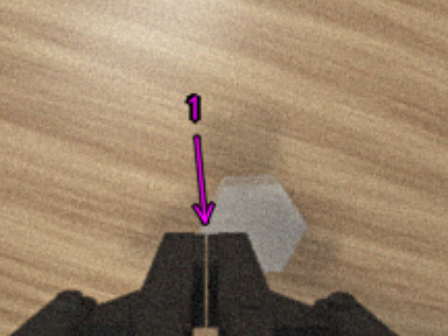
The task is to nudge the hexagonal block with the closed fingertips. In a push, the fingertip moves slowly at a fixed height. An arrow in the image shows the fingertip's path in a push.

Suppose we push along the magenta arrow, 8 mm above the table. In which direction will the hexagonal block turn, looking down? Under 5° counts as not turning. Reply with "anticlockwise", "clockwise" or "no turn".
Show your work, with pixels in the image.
The push goes from [196, 137] to [205, 221].
In the image, it goes mostly down.
The center of mass is at [252, 223].
The push's line passes left of the center of mass.
Pushing down, left of the center of mass, turns it counterclockwise.
Answer: anticlockwise
